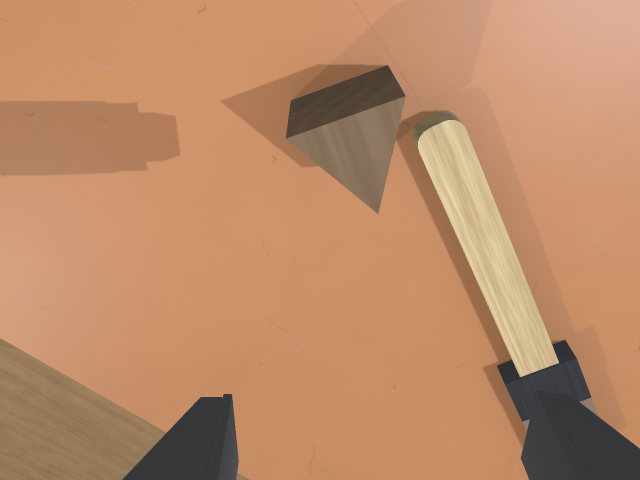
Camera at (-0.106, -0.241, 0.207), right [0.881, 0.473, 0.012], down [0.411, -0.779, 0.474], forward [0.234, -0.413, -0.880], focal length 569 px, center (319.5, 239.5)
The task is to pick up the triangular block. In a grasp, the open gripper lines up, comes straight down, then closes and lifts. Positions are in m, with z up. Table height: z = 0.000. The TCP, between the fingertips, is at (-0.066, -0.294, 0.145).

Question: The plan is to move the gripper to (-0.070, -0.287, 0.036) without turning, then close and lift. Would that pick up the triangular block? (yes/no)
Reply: yes

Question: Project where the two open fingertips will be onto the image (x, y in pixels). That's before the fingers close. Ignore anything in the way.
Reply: (274, 141) and (415, 140)

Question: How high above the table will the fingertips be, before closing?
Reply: 0.036 m
